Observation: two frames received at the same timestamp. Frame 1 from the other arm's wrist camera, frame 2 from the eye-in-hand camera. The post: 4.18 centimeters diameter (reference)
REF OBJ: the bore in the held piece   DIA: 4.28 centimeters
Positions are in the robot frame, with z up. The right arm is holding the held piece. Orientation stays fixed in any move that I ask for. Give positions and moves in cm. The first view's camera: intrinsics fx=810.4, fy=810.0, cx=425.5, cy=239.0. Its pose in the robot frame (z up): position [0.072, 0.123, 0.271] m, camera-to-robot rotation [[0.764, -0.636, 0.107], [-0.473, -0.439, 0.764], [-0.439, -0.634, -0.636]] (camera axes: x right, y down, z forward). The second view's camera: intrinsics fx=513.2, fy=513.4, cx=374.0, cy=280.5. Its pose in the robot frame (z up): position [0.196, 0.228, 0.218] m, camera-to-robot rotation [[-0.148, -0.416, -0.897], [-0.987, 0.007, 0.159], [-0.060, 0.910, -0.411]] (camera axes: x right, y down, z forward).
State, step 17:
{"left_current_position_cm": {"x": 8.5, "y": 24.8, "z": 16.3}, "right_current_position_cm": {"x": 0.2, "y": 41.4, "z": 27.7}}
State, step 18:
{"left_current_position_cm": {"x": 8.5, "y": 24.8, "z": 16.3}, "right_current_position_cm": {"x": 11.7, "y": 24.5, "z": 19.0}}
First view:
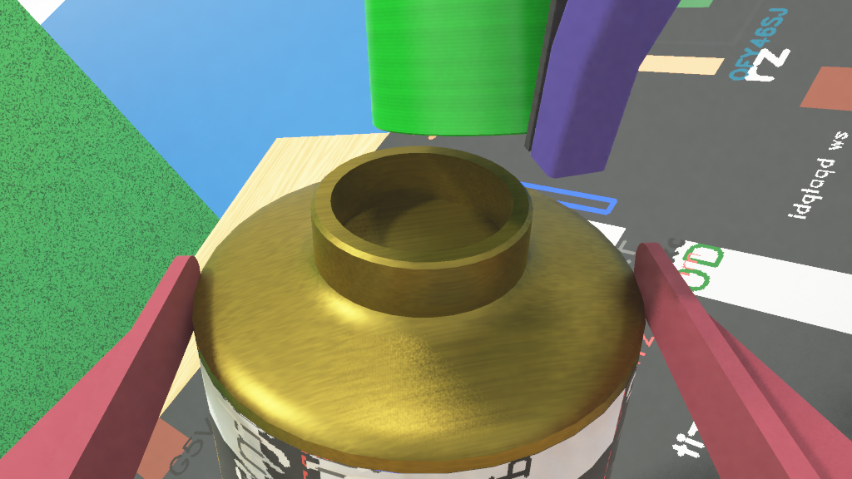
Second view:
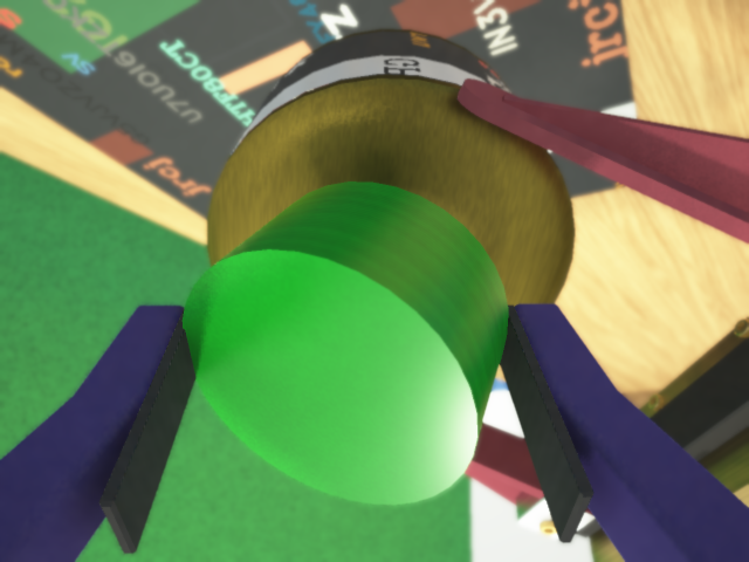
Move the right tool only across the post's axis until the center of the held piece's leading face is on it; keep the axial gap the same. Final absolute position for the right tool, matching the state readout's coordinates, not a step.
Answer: {"x": 10.3, "y": 24.4, "z": 19.7}
